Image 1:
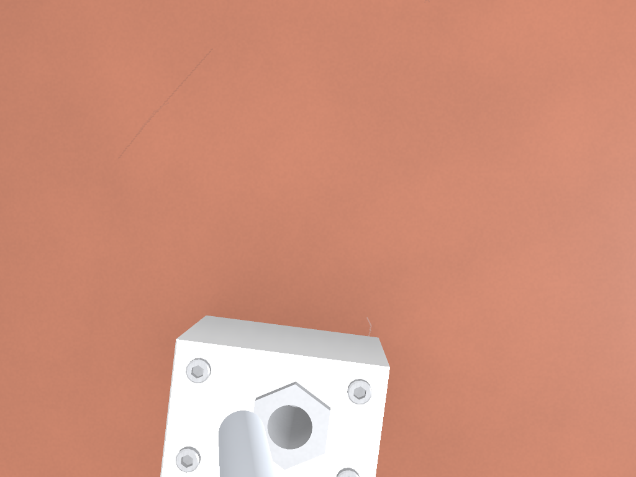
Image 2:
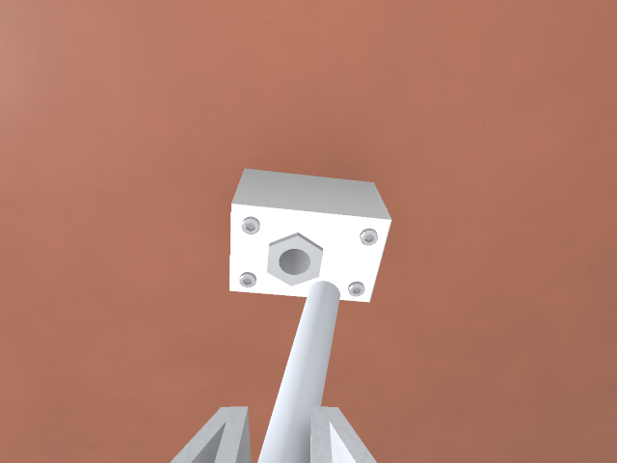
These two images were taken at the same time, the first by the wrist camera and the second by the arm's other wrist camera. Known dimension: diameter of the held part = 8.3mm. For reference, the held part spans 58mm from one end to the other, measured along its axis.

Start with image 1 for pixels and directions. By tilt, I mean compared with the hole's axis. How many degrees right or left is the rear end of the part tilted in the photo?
12° right.
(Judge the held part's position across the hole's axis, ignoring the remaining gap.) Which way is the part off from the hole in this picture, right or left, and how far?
Left, 8.4 mm
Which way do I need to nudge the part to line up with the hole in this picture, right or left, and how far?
Right, 8.4 mm
